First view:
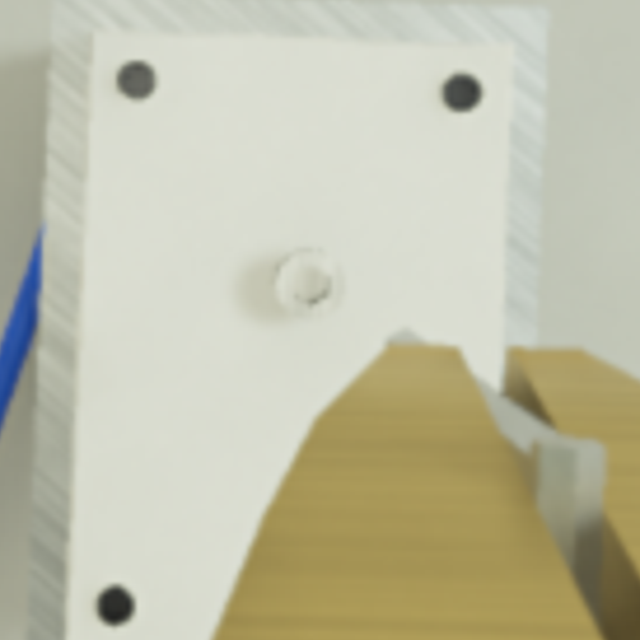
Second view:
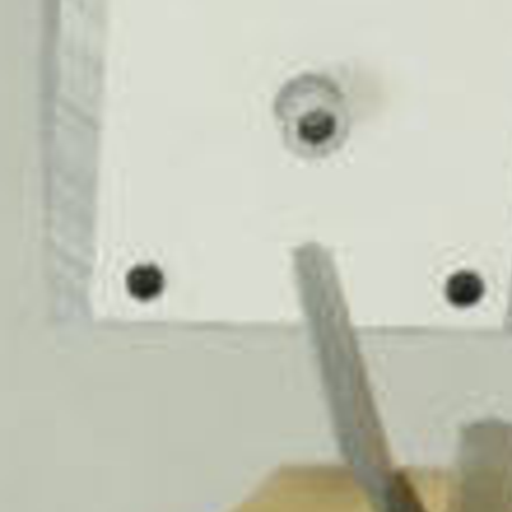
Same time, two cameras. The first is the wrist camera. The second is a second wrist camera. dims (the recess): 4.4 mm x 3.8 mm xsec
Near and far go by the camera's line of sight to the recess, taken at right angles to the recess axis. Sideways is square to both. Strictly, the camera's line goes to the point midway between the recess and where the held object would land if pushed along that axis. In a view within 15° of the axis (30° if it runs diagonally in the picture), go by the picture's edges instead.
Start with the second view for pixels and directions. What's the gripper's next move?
Shift the gripped Allen key 5 mm right and 5 mm away from the camera. Then slide it straight in.
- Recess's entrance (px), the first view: [311, 285]
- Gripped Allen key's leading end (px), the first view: [405, 349]
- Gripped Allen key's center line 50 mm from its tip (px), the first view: [529, 449]
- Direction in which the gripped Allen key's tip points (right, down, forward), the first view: [0.02, 0.00, 1.00]
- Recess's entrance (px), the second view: [316, 127]
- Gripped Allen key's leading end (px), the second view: [310, 259]
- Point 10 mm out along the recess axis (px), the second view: [332, 168]
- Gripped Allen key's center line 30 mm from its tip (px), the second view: [362, 458]
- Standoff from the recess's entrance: 35 mm
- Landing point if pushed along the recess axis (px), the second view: [258, 96]
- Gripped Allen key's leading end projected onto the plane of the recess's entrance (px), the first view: [369, 317]
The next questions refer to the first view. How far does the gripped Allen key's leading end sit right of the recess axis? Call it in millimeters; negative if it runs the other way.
6
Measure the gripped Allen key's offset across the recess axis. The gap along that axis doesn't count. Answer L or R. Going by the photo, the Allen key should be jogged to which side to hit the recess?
L
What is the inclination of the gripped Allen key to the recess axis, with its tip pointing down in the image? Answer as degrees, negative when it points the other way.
-1
